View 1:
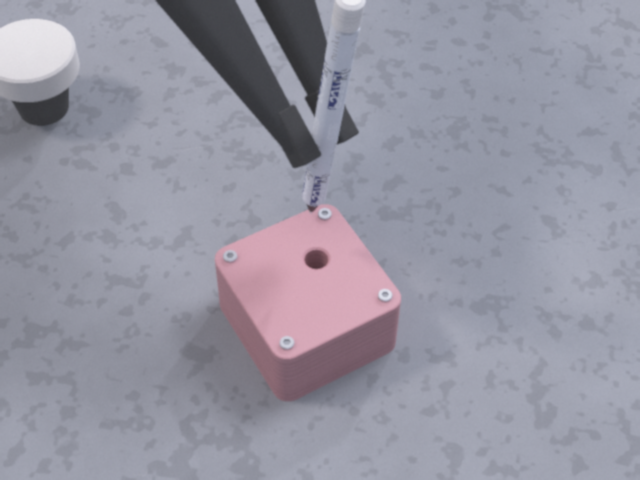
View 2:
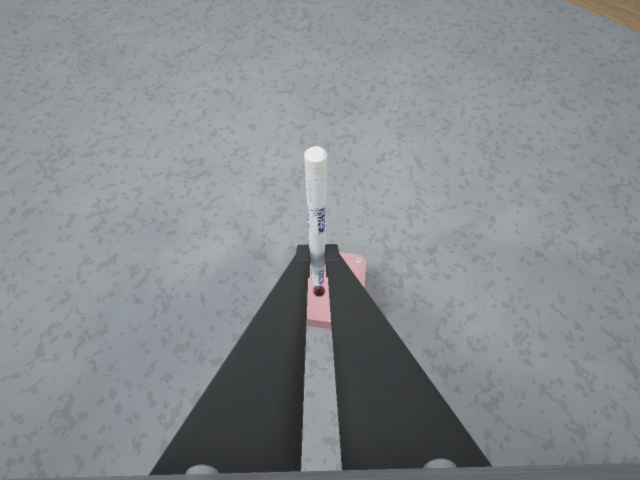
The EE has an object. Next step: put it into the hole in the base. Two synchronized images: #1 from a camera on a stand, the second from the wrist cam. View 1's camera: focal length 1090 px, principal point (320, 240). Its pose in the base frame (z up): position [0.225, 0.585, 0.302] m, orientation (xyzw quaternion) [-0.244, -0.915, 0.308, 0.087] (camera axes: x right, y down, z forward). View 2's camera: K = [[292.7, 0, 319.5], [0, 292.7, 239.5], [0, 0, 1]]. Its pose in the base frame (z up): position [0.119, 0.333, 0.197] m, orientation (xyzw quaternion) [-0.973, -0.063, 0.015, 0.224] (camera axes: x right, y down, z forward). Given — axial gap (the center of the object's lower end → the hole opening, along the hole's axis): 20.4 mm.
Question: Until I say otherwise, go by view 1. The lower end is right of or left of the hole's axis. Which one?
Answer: Left
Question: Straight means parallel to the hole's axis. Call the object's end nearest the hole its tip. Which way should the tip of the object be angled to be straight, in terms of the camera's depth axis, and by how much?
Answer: Toward the camera, 7°
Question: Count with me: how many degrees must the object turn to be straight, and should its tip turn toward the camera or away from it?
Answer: 7 degrees, toward the camera.
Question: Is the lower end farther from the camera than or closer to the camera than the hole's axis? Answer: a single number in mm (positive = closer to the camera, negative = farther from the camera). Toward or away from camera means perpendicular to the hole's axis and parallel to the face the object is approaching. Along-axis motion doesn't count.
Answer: -3.7
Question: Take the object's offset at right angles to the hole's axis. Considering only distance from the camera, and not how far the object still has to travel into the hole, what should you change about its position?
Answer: Move it closer to the camera
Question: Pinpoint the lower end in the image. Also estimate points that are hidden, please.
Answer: (310, 213)
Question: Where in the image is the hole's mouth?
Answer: (316, 258)
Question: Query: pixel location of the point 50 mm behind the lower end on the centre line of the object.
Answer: (327, 125)
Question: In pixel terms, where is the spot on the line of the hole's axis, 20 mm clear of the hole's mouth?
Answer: (316, 222)
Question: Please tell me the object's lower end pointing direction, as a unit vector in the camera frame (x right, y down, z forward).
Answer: [-0.10, 0.50, 0.86]
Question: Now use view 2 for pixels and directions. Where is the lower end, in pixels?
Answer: (318, 287)
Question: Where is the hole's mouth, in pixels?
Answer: (319, 290)
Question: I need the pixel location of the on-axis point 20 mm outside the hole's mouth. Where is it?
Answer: (319, 281)
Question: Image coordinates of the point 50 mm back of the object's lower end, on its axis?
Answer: (317, 243)
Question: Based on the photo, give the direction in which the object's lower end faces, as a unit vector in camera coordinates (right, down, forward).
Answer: [0.00, 0.57, 0.82]
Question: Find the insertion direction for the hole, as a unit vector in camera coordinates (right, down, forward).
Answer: [0.00, 0.44, 0.90]
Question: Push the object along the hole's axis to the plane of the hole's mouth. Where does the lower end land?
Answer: (318, 296)
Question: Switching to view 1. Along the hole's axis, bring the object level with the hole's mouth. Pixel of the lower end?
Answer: (310, 249)
